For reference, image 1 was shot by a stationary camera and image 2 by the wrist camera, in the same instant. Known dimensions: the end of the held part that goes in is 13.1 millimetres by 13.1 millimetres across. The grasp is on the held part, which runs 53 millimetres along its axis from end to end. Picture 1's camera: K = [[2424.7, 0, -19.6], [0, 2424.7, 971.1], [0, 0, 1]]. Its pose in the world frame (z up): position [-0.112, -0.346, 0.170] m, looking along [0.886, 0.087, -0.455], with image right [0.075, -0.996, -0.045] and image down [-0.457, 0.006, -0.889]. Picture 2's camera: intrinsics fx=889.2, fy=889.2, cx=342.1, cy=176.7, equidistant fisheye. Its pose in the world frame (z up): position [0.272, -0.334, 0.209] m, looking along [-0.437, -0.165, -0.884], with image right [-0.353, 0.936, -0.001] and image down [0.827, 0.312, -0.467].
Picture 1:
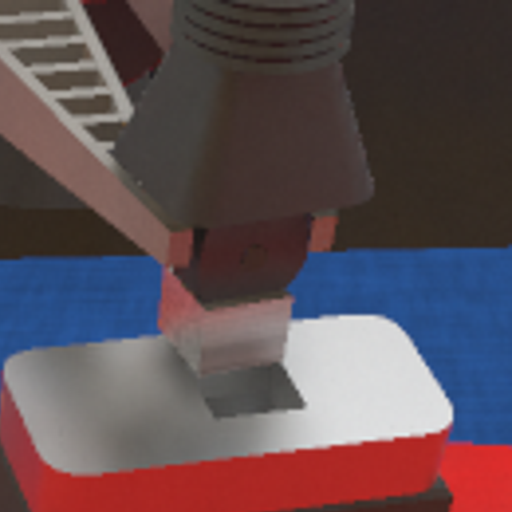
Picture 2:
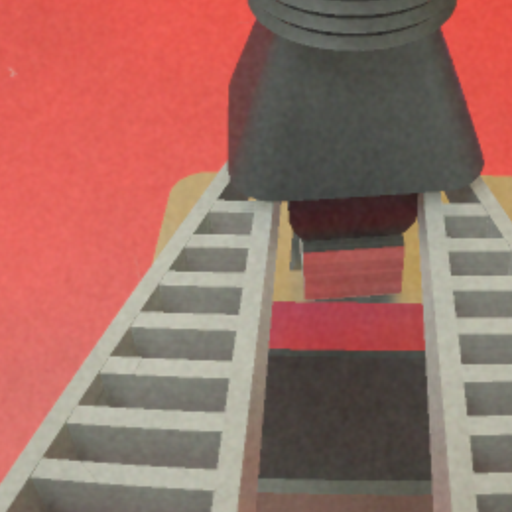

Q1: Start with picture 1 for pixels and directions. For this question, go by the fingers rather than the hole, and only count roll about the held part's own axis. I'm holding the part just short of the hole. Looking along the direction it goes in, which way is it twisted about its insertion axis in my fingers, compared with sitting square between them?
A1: Counterclockwise
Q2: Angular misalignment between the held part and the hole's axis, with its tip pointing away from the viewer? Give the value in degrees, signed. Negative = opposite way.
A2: -4
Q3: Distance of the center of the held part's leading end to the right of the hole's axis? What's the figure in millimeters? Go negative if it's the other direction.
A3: -4.2
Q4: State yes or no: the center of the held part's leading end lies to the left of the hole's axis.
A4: yes
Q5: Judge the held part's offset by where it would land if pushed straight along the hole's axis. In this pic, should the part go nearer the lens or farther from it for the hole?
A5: Nearer
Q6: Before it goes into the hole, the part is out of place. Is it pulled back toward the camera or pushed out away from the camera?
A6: Pushed out
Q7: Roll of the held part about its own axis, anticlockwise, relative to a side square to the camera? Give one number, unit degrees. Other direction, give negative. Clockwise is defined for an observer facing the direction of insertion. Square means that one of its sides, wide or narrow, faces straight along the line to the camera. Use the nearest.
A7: +30
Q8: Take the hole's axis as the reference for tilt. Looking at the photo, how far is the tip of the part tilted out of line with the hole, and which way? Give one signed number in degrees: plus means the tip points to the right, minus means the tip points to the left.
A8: 2°
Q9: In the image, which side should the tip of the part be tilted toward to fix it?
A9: Left
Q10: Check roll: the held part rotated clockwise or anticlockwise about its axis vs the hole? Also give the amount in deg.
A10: 6° anticlockwise
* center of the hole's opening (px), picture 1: [244, 383]
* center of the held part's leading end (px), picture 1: [220, 346]
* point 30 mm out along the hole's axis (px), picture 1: [279, 188]
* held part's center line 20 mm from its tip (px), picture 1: [237, 212]
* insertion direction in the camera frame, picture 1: [-0.06, 0.65, 0.76]
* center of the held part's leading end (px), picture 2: [348, 262]
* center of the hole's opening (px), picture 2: [338, 238]
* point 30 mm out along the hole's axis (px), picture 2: [338, 64]
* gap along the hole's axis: 1.7 mm
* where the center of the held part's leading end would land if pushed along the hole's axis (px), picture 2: [348, 271]
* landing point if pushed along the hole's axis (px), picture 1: [218, 356]
